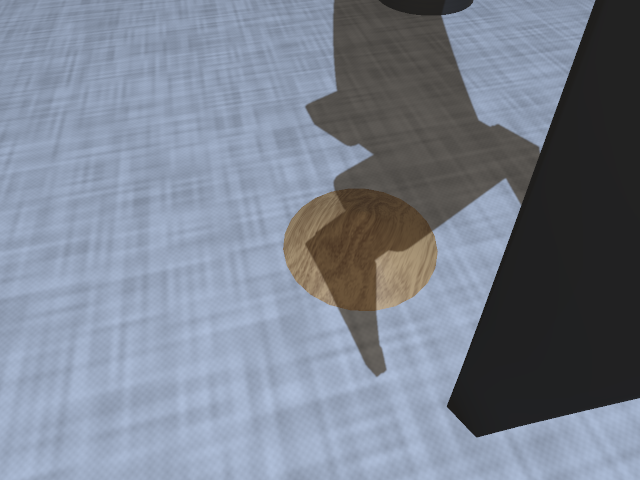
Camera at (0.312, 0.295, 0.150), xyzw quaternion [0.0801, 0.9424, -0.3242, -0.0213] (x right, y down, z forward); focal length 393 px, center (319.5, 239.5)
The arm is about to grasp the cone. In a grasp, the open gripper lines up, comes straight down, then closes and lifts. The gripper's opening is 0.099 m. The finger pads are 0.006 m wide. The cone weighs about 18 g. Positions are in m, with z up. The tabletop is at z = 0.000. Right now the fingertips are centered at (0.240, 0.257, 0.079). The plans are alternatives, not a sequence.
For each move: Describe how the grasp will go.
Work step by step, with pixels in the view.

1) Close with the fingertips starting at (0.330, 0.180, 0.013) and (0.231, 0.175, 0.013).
Open fingertips: (241, 234) and (447, 198)
Their height above the table: 0.013 m
Way in: clear.
The fingers overlap it by 0.007 m from their tips.
They meet a corner or a slope.
That's too steep for friction to hold.
Answer: It slips out of the fingers as they lift.

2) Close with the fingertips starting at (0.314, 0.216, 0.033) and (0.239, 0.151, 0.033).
Open fingertips: (283, 270) and (423, 134)
Their height above the table: 0.033 m
Way in: clear.
Between the pads: nothing. They close 0.012 m short of it.
Answer: The fingers miss it, and close on air.
